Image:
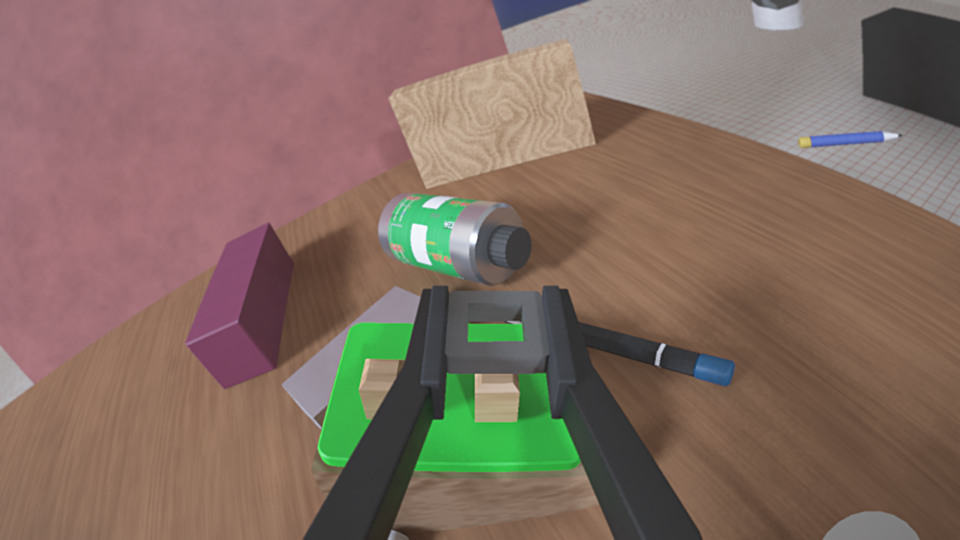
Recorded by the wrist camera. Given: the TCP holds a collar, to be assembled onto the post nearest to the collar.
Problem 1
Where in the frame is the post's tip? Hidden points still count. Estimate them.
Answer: [496, 371]

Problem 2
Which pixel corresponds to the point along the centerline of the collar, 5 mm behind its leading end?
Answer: [496, 326]

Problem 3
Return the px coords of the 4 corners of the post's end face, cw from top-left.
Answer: [481, 360], [511, 360], [512, 383], [481, 383]

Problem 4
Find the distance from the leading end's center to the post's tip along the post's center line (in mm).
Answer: 13.8

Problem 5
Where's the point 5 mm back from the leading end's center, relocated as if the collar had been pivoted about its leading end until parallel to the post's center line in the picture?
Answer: [496, 326]

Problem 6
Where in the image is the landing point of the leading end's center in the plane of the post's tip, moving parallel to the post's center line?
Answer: [494, 372]

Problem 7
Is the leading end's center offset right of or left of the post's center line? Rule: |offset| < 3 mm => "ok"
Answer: ok

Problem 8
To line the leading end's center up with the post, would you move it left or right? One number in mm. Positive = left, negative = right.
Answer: -0.7

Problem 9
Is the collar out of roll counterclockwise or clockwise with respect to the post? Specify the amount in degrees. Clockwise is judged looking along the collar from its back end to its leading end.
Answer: 0.0°

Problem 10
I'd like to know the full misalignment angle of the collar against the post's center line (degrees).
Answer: 0.2
